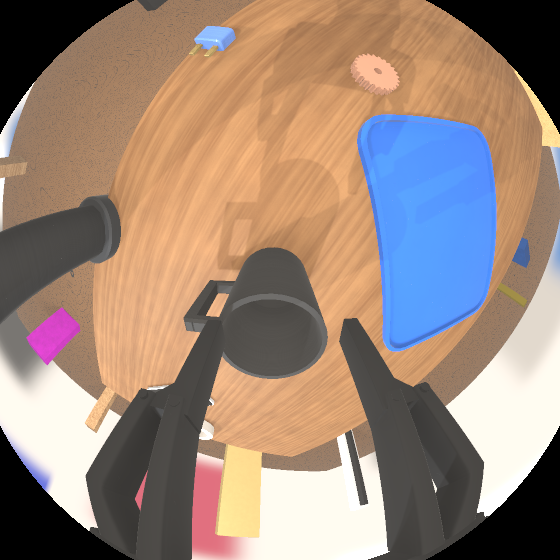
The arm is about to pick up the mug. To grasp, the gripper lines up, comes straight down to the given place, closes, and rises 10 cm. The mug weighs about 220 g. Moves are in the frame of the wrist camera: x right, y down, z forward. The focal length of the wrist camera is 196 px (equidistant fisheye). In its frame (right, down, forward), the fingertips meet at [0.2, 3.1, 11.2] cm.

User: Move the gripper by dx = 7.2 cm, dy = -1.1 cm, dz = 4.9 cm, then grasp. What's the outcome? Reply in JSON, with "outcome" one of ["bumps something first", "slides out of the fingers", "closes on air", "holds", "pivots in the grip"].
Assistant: {"outcome": "bumps something first"}

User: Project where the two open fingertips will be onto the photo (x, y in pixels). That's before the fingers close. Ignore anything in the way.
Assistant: [325, 304] and [396, 301]

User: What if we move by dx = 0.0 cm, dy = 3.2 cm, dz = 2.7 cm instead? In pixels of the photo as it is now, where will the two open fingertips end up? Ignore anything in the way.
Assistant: [235, 362] and [327, 361]

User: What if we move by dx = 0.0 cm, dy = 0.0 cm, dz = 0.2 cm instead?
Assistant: [224, 331] and [340, 330]

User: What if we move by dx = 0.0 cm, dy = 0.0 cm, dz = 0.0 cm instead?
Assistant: [223, 332] and [341, 330]

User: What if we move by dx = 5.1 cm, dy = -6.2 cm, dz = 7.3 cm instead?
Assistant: [298, 247] and [366, 249]

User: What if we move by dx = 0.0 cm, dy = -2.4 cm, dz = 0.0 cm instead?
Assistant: [222, 293] and [342, 292]

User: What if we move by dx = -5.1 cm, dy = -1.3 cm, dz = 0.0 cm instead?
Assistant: [153, 308] and [256, 311]

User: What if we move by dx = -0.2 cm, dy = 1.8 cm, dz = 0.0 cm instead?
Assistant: [221, 359] and [335, 358]
